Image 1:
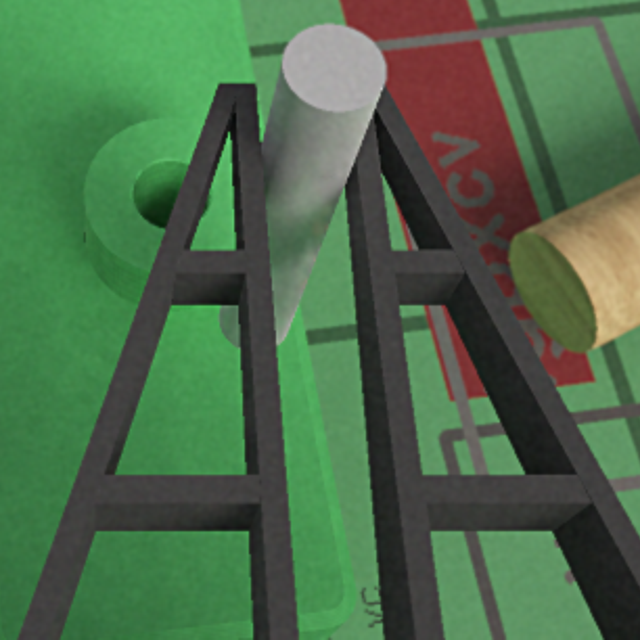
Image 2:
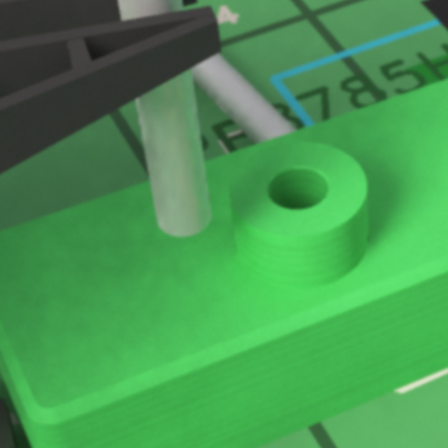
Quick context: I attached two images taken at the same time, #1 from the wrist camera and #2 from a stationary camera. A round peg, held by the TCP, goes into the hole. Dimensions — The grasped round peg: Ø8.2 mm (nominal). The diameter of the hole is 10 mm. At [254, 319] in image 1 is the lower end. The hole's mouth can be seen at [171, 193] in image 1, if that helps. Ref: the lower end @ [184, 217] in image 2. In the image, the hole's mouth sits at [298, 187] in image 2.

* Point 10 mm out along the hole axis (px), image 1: [175, 156]
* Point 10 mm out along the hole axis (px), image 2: [294, 141]
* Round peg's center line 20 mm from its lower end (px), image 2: [168, 118]
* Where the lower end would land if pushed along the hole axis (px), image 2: [190, 256]
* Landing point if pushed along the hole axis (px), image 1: [246, 345]

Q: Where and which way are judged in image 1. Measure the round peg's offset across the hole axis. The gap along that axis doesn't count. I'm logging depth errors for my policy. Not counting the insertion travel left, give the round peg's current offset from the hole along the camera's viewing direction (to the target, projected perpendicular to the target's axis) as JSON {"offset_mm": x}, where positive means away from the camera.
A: {"offset_mm": -18.7}

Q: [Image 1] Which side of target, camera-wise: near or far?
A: Near.
